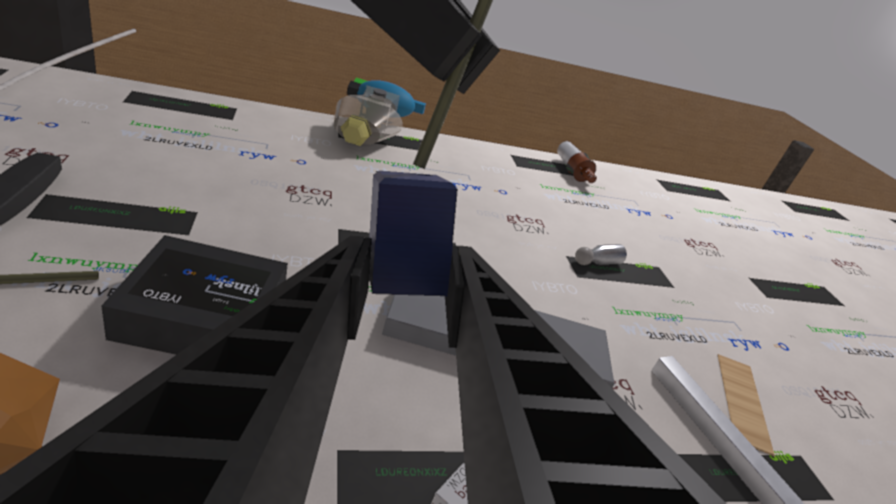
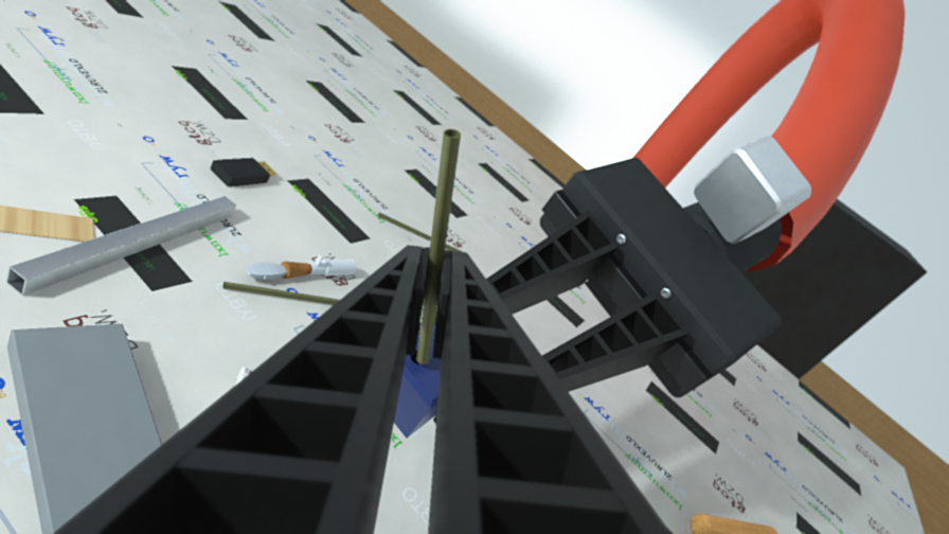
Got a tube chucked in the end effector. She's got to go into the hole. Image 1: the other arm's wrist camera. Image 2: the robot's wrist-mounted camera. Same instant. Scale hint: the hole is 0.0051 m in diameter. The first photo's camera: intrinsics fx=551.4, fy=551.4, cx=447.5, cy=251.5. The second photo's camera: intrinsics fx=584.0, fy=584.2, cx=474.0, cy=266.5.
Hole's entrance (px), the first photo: (424, 175)
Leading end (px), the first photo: (418, 166)
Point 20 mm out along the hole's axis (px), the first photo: (430, 108)
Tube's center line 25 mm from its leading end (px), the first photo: (450, 89)
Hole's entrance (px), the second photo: (417, 357)
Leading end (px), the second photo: (423, 359)
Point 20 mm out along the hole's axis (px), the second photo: (435, 329)
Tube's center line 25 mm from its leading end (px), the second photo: (430, 304)
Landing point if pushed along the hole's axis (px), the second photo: (421, 362)
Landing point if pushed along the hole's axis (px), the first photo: (418, 174)

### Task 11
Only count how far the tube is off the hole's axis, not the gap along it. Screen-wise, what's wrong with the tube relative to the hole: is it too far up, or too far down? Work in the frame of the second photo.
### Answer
It's too far down on the screen.

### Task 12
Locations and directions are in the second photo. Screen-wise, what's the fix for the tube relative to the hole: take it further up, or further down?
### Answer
Take it further up on the screen.

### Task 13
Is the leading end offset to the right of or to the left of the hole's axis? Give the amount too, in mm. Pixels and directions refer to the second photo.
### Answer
1.3 mm right

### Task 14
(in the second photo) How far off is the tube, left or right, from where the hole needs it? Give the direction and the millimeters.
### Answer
1.3 mm right

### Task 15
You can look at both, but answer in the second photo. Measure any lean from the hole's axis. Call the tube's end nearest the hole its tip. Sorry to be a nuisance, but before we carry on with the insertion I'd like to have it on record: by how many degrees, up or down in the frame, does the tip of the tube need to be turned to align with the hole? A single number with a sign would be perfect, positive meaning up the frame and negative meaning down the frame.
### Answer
+14°

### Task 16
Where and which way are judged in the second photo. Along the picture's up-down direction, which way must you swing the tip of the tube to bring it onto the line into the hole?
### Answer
Upward

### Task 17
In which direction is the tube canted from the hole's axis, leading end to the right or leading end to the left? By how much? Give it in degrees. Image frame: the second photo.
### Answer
11° right

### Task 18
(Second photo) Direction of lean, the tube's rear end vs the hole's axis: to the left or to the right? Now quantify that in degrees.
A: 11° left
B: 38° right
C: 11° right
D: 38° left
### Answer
A

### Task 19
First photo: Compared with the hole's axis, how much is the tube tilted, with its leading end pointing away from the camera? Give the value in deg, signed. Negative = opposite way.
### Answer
-1
